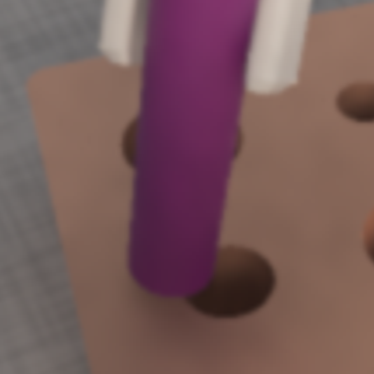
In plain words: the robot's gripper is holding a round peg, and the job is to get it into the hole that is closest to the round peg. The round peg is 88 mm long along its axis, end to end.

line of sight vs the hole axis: 40°
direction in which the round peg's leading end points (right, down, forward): [-0.13, 0.58, 0.81]
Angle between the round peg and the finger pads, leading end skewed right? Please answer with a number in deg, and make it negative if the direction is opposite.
-10
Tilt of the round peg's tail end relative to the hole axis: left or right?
right
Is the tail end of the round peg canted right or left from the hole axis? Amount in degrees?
right, 9°
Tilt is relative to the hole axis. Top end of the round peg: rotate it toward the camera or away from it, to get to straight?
Away
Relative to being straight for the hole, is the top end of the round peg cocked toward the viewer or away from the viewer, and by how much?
Toward the viewer, 4°
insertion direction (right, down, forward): [0.04, 0.63, 0.78]
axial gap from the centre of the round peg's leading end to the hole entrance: 2 mm
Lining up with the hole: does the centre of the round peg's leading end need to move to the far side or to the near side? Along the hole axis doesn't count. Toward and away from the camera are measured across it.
near side
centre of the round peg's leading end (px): (171, 262)
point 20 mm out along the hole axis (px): (221, 206)
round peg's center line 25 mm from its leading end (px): (182, 172)
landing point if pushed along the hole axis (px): (171, 267)
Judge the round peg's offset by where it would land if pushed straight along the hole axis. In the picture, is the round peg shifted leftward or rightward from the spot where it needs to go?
It's shifted leftward.
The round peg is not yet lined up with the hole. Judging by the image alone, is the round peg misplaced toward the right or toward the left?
Toward the left
